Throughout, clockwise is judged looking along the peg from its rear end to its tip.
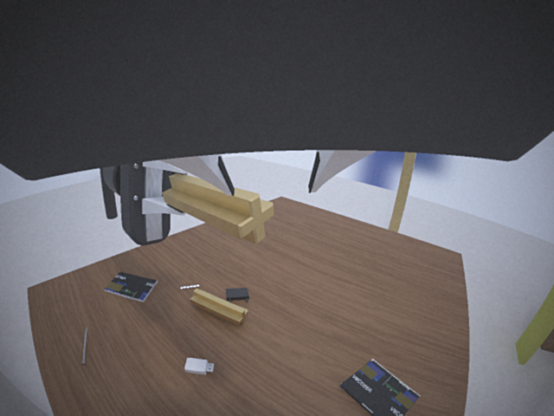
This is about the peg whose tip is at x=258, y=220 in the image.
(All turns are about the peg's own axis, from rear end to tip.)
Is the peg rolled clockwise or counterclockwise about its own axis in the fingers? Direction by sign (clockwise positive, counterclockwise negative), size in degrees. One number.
+19.4
